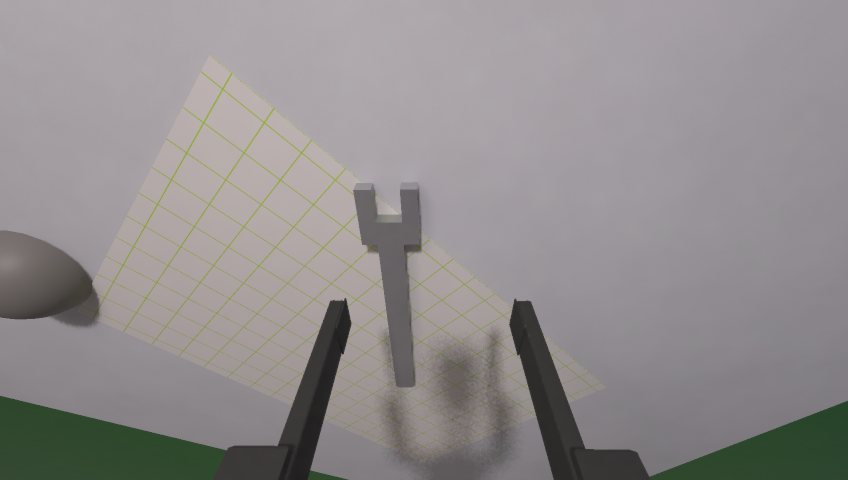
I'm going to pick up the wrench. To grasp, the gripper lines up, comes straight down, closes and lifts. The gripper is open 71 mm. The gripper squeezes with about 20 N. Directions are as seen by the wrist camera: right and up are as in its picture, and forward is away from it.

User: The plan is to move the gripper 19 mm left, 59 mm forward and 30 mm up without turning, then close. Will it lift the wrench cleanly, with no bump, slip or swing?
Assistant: Yes

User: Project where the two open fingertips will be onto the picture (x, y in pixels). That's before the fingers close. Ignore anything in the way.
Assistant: (342, 242) and (455, 242)
